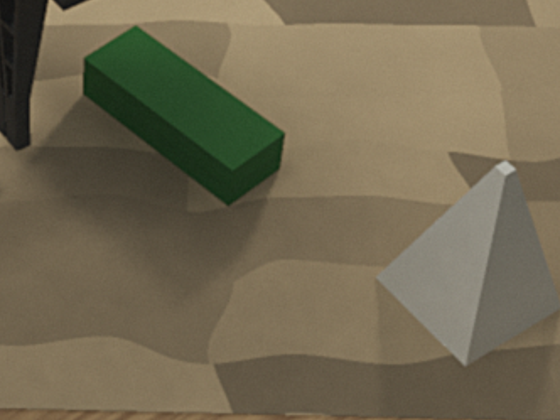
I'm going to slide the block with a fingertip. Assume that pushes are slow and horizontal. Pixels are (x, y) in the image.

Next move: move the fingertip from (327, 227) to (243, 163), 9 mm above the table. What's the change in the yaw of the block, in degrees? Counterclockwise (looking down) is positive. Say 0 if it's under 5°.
0

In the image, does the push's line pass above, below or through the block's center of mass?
Through it
